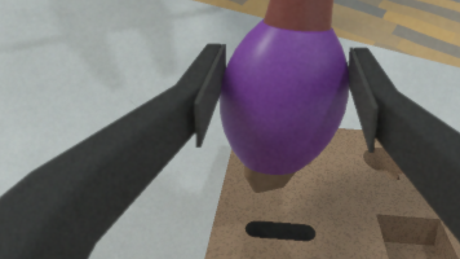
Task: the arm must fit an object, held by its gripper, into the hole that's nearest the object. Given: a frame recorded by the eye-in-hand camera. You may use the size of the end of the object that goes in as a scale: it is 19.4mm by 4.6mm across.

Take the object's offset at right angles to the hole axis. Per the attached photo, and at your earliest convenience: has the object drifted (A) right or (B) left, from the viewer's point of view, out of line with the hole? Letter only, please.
B

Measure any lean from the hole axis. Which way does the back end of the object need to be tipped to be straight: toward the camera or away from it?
The back end needs to be tipped toward the camera.

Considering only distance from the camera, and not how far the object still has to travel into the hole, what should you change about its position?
Move it closer to the camera

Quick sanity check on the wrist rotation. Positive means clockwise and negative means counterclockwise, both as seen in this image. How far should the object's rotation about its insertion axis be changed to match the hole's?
31°

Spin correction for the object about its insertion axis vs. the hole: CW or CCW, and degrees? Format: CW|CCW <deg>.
CW 31

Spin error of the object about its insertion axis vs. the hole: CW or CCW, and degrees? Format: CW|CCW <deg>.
CCW 31

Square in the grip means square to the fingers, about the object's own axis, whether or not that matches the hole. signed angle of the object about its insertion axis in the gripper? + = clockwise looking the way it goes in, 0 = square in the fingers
-31°

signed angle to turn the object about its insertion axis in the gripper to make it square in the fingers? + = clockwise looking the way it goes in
+31°

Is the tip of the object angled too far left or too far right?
Too far left

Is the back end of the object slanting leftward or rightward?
It slants rightward.
